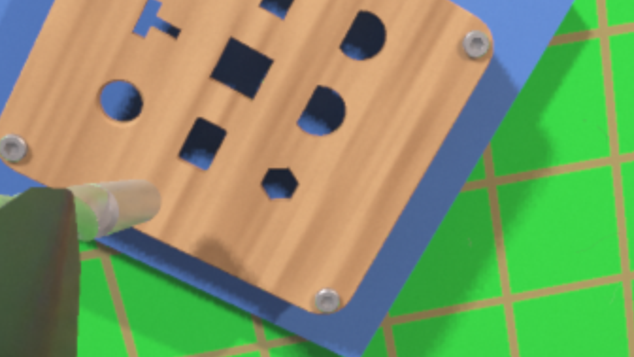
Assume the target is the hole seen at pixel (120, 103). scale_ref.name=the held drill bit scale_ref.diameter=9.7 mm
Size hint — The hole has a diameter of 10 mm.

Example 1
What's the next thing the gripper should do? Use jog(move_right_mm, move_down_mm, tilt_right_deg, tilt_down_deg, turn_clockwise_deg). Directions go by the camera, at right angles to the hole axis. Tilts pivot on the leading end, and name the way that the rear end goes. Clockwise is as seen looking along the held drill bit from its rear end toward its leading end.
jog(-5.7, -17.9, 1, 14, 0)
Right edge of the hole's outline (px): (142, 102)
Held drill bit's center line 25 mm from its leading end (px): (116, 205)
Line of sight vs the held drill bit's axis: 11 degrees
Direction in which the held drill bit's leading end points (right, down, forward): [-0.12, -0.09, 0.99]
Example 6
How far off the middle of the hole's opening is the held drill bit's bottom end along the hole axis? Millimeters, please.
Hard to tell from nearly end-on: probably 0 to 24 mm. A side view would help.
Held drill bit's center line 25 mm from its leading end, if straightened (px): (120, 236)
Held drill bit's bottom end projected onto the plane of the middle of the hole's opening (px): (153, 176)
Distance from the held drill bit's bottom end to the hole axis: 18.8 mm
